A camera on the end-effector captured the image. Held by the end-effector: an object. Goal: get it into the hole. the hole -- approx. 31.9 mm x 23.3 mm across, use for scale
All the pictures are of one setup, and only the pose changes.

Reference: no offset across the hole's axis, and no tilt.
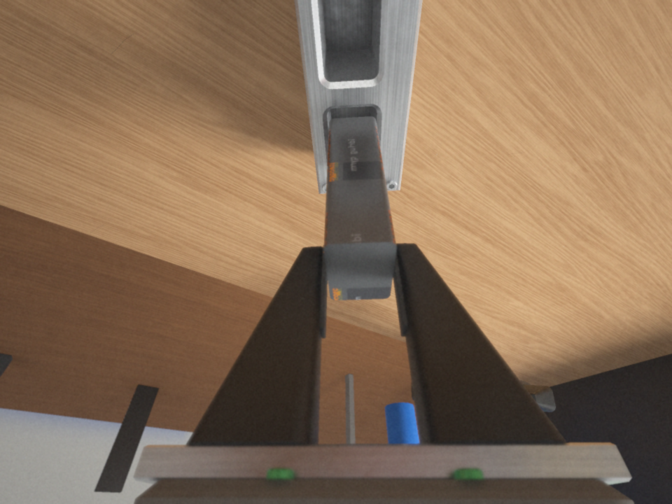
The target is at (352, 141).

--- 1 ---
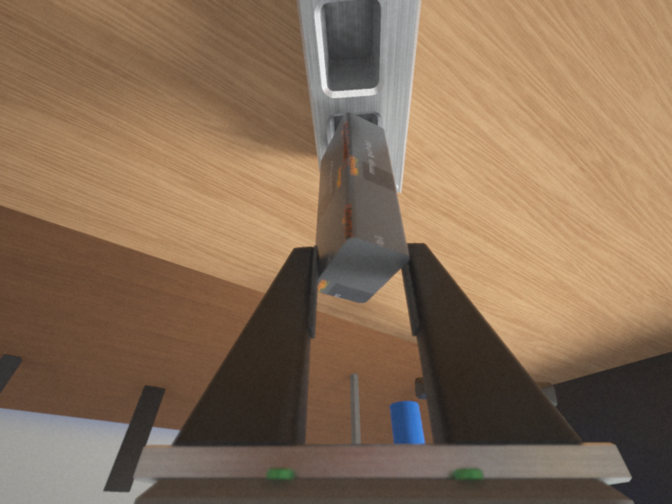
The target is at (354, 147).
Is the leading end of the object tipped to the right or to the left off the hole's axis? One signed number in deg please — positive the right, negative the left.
0
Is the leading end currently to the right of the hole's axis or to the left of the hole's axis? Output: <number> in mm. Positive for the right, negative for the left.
-2
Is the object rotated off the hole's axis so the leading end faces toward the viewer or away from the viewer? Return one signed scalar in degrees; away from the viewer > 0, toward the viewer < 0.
0
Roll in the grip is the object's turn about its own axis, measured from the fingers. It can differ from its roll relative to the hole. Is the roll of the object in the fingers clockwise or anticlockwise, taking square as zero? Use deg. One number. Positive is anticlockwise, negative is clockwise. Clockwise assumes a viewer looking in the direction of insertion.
-29
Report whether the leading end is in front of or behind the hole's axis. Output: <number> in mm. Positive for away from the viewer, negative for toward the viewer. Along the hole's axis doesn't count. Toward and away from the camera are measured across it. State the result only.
-5
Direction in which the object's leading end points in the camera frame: [0.01, -0.75, 0.66]

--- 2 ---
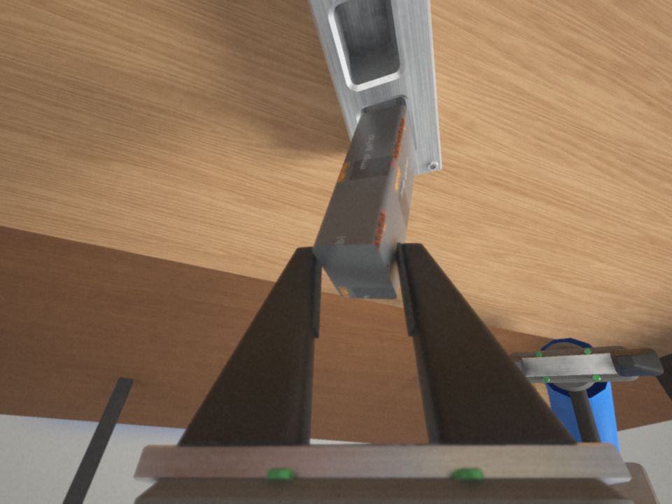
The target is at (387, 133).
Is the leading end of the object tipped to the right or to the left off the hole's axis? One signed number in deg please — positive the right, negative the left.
14
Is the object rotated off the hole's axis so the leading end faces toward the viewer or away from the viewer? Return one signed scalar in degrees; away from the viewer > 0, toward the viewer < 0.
0
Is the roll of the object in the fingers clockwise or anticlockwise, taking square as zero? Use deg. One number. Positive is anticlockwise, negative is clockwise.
17
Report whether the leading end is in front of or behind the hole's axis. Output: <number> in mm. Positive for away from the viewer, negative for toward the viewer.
-9
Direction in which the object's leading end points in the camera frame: [0.24, -0.78, 0.58]

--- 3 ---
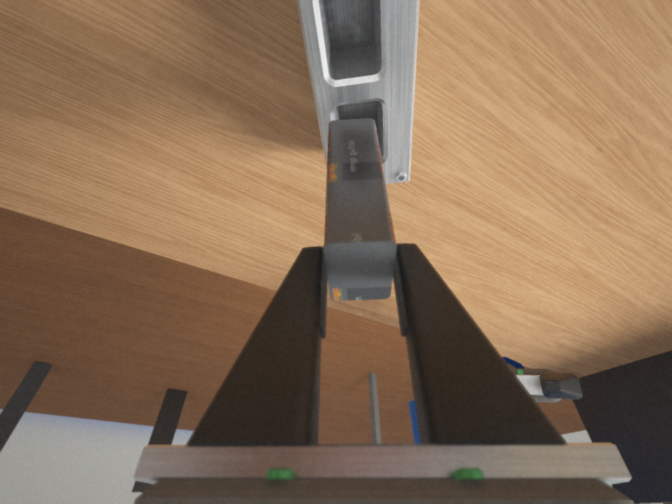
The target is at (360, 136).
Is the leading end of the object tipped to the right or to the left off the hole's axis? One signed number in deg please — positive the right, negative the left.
0
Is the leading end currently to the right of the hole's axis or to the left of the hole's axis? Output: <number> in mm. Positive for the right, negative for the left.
-4
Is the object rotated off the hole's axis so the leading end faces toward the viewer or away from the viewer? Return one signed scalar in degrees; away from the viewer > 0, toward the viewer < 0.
1
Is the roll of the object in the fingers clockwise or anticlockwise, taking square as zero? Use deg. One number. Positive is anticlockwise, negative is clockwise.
0
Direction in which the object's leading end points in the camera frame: [0.00, -0.75, 0.67]

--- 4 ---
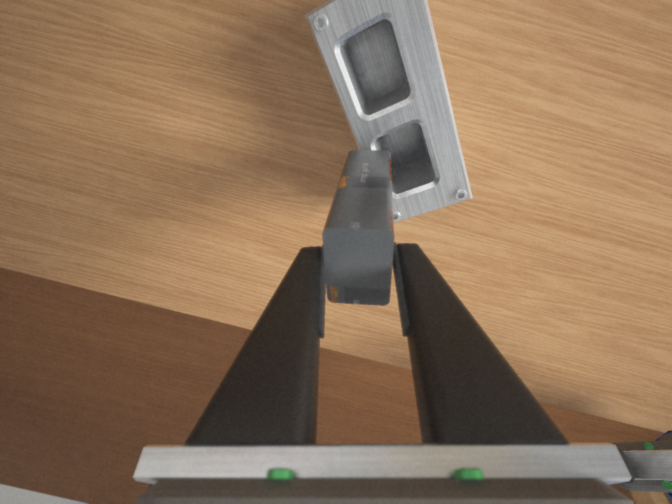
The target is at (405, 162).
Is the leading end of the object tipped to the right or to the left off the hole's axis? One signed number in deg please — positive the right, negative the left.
1
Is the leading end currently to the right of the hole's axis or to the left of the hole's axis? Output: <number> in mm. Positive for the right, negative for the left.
-19
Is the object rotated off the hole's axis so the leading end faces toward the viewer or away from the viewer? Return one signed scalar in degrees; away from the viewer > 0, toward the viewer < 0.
1
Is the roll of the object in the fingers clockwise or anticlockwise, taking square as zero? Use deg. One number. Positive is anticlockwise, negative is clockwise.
-1
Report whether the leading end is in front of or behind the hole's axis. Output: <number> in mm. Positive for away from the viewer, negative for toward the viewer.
6
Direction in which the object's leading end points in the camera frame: [0.13, -0.56, 0.81]
